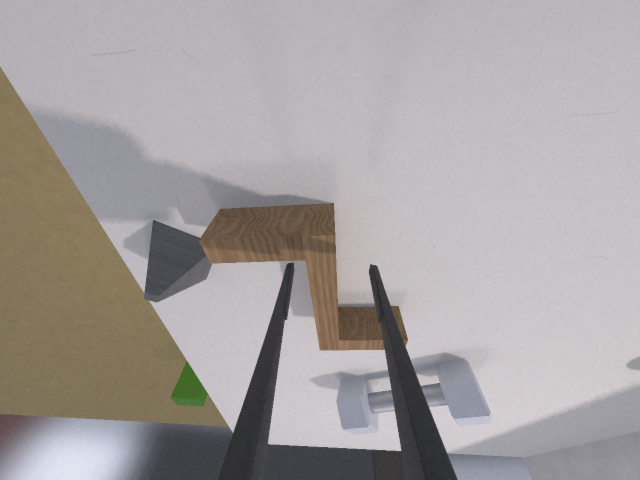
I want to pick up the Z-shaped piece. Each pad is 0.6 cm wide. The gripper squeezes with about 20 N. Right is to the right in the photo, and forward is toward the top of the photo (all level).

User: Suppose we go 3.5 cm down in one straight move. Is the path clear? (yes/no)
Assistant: no
